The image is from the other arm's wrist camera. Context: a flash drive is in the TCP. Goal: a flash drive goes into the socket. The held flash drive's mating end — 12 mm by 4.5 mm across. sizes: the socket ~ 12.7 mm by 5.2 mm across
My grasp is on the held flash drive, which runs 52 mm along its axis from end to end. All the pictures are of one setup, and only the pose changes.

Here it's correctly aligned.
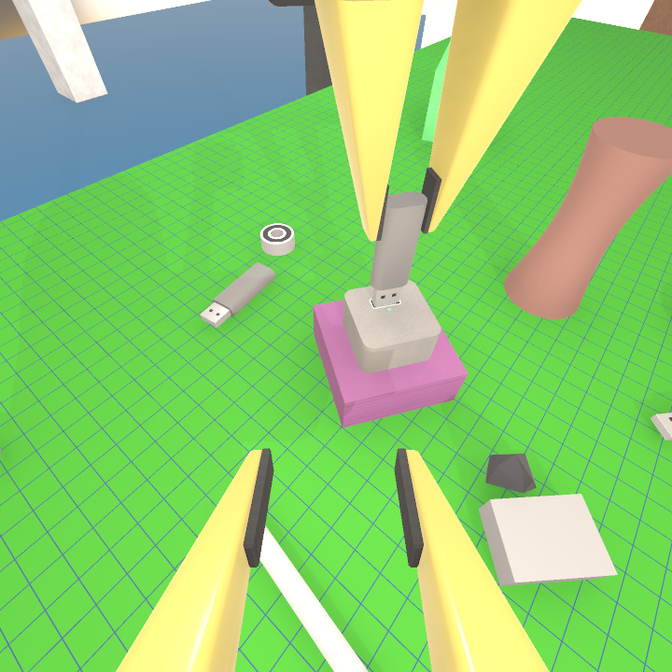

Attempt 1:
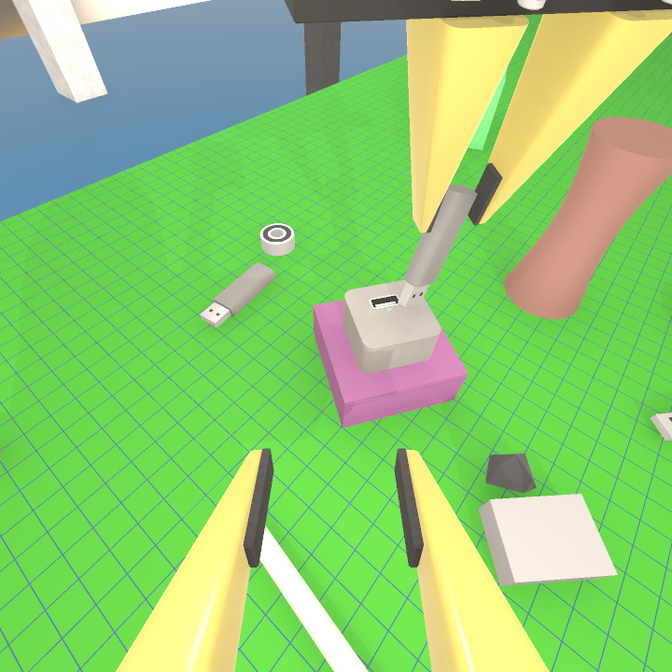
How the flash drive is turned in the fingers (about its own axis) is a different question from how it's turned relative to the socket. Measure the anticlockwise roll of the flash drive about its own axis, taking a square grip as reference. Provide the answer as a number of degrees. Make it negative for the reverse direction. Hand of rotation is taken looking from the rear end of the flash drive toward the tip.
24.0
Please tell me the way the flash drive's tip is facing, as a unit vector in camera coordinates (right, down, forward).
[-0.26, 0.77, 0.59]

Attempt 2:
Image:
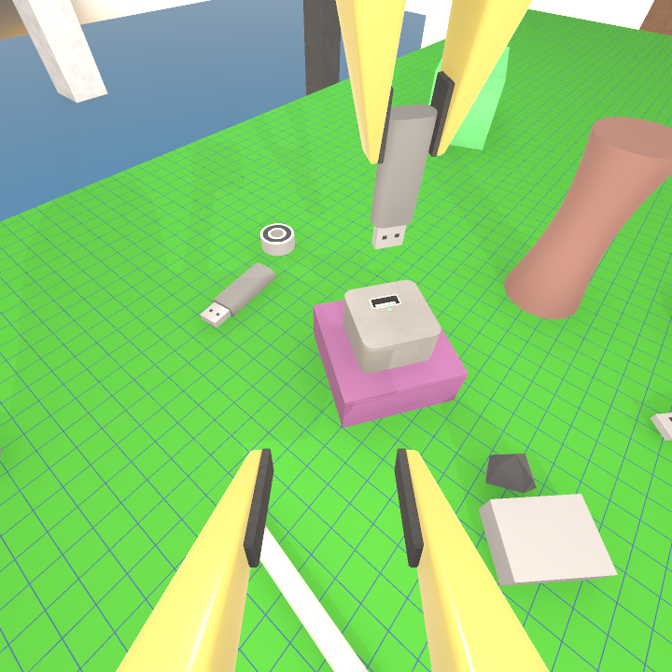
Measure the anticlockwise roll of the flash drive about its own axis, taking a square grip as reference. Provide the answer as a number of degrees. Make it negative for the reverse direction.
0.0
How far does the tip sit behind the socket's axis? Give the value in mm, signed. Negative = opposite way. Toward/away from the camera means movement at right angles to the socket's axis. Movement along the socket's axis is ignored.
7.2
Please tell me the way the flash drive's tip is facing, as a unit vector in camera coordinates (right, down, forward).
[-0.03, 0.57, 0.82]

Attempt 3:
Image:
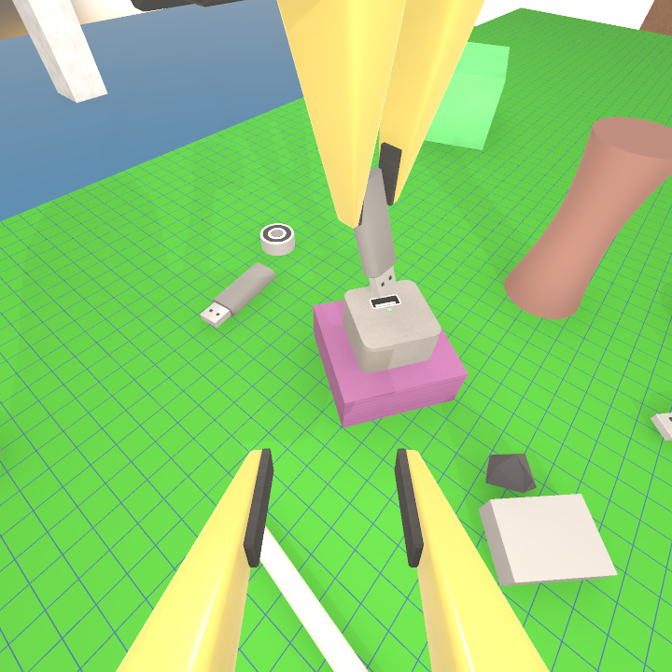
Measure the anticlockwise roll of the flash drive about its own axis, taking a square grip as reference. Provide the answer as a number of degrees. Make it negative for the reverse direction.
-0.6
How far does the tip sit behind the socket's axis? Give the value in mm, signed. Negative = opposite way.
2.9
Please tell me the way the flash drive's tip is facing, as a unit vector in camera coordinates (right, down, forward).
[0.24, 0.73, 0.64]

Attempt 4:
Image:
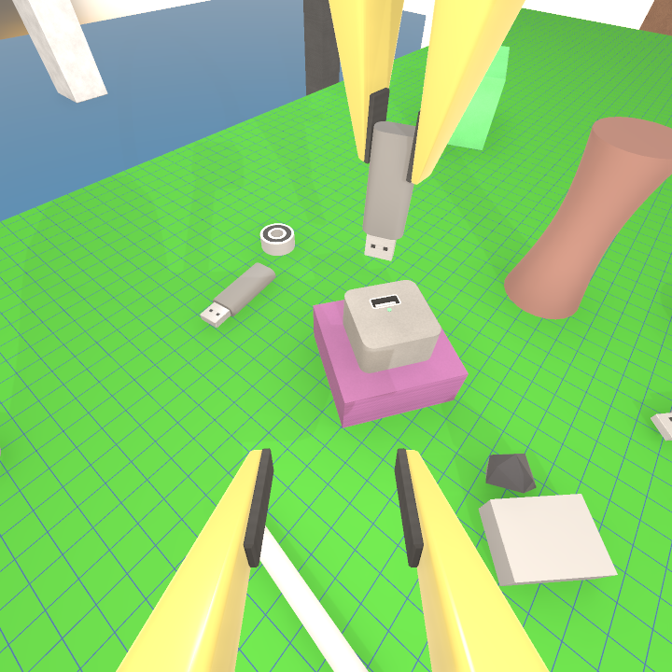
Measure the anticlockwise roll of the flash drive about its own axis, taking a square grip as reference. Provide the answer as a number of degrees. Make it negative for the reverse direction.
23.7
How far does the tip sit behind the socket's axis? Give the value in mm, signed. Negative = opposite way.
7.6
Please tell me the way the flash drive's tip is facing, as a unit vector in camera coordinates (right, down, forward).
[-0.04, 0.62, 0.78]
